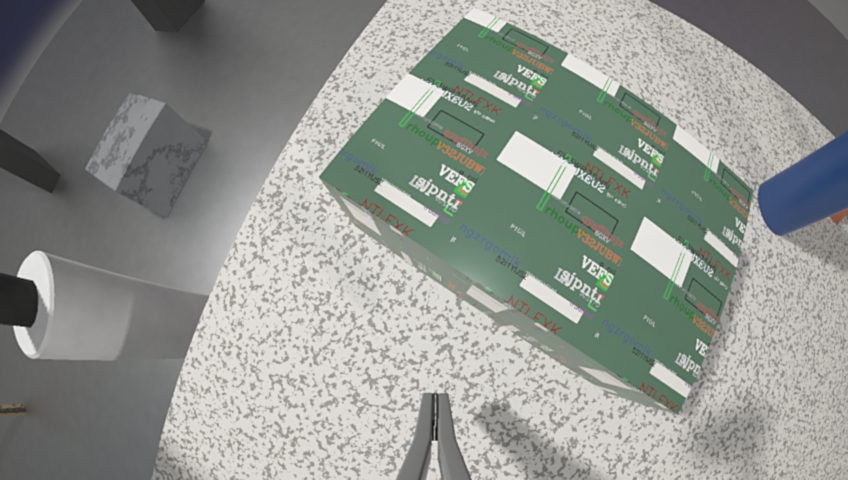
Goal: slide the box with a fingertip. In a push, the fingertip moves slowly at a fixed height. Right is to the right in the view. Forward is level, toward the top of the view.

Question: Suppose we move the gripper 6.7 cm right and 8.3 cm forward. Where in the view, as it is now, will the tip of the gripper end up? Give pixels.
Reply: (580, 208)

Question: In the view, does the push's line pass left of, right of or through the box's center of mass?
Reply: Right of it

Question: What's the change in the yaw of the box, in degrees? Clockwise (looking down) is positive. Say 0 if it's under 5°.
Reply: -16
